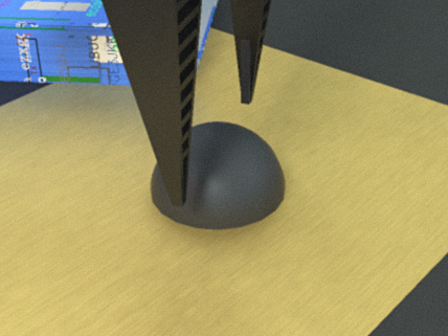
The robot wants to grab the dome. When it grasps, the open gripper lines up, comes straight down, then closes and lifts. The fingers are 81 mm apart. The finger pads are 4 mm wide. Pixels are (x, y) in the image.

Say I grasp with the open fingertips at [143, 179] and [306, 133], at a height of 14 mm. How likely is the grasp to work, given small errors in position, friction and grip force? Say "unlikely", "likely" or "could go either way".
could go either way
